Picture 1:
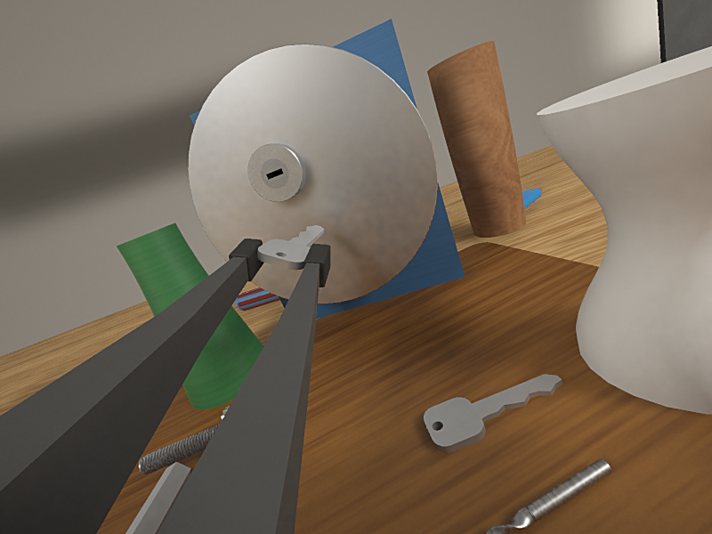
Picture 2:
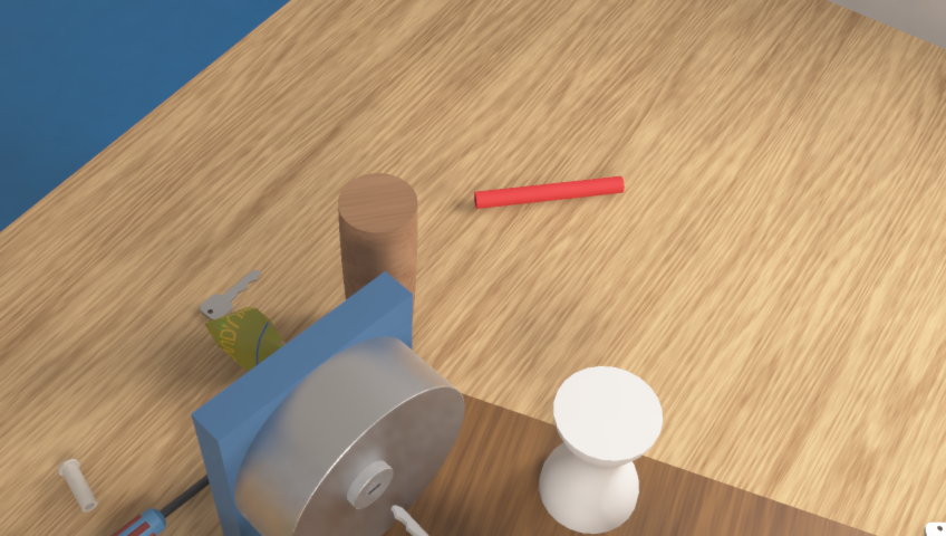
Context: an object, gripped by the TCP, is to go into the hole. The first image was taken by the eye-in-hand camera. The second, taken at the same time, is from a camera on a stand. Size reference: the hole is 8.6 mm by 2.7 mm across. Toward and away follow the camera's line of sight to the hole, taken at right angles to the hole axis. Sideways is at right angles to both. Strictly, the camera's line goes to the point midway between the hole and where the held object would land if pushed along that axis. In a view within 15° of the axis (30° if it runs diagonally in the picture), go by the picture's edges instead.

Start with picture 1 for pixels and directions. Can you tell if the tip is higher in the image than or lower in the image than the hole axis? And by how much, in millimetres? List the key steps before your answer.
Tip at [318, 227], hole at [274, 173]
Gap along the axis ≈ 2.8 mm
Pushed straight in, it lands at [319, 226]
Its miss has a component of 51.6 px toward the bottom of the picture
Scale that way ≈ 2.02 px/mm
Offset = 51.6 / 2.02 = 25.5 mm
Answer: Lower, 25.5 mm

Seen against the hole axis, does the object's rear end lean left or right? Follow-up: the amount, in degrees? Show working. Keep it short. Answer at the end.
Tip at [318, 227]
50 mm back along its center line: [277, 260]
If it were straight, that would be at [288, 263]
The difference has a component of 10.4 px left
At about 2.69 px/mm, that's 10.4 / 2.69 = 3.9 mm
Its rear end leans asin(3.9 / 50) = 4° that way, so its tip points right
Answer: Left, 4 degrees

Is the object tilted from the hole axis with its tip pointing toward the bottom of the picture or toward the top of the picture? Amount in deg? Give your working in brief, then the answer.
Tip at [318, 227]
50 mm back along its center line: [277, 260]
If it were straight, that would be at [288, 263]
The difference has a component of 1.9 px toward the top of the picture
At about 2.6 px/mm, that's 1.9 / 2.6 = 0.7 mm
Its rear end leans asin(0.7 / 50) = 1° that way, so its tip points toward the bottom of the picture
Answer: Down, 1 degree

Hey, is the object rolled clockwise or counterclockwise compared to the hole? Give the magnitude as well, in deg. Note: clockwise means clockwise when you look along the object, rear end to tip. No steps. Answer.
Clockwise, 33 degrees

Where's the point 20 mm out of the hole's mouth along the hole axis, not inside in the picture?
[259, 178]

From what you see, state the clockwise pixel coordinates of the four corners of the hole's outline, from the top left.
[265, 174], [281, 168], [283, 173], [268, 179]

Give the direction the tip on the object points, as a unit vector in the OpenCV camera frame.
[0.19, -0.35, 0.92]

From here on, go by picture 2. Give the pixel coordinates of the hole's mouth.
[374, 488]

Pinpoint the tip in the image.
[393, 507]

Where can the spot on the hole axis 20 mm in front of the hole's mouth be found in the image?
[400, 513]

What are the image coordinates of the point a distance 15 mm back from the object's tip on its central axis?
[410, 525]

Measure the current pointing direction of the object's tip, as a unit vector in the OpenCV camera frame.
[-0.66, -0.58, 0.48]

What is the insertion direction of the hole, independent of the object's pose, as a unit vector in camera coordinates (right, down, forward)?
[-0.71, -0.57, 0.41]

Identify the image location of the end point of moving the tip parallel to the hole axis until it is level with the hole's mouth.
[389, 503]

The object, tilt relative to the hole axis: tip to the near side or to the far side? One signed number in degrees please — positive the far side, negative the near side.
3

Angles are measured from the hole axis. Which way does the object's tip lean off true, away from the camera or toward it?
Away
